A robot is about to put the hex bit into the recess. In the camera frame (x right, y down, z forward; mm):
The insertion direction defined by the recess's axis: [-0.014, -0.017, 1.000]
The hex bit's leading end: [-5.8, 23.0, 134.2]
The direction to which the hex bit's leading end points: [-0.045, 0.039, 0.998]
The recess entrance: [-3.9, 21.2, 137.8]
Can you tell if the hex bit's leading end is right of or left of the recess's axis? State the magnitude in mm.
Left, 2.0 mm
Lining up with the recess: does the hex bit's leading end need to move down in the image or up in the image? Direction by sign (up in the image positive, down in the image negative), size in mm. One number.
+1.7
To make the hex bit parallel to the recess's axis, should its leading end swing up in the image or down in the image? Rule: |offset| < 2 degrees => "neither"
Up
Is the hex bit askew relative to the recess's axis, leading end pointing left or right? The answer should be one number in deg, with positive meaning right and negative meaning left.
-1.8
